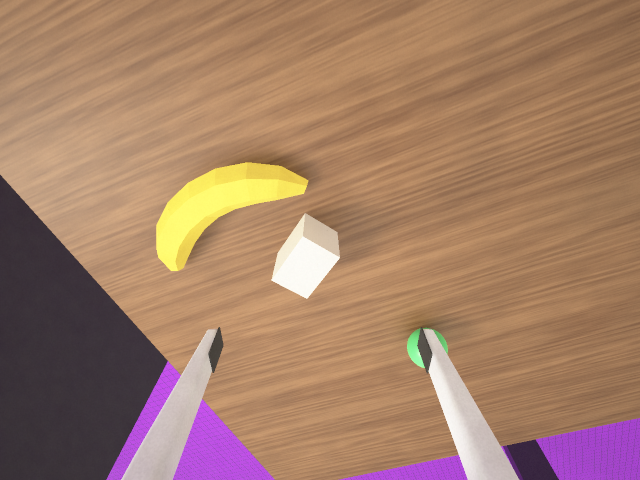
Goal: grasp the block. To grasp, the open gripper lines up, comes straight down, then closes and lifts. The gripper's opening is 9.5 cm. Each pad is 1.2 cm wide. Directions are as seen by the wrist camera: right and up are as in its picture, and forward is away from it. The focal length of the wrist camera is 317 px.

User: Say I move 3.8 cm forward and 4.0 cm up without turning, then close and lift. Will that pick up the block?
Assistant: No

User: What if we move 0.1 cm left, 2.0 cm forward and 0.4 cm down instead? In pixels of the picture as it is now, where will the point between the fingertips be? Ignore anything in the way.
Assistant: (317, 331)

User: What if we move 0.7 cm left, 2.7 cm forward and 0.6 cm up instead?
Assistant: (308, 311)
